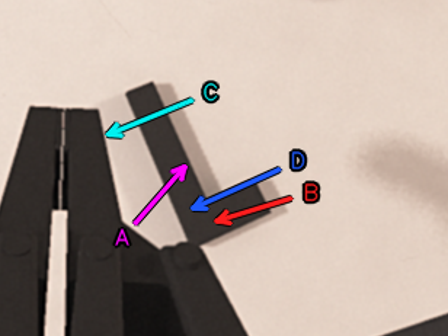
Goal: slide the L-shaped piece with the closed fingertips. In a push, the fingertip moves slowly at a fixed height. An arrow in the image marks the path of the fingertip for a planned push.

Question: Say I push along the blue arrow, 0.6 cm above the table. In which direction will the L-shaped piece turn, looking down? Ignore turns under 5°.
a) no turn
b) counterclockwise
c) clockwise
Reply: c

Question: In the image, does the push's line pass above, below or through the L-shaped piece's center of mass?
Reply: Below it

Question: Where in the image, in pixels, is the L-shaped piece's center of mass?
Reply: (186, 170)

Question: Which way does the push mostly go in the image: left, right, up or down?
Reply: left

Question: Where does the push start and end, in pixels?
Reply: From (278, 169) to (193, 208)
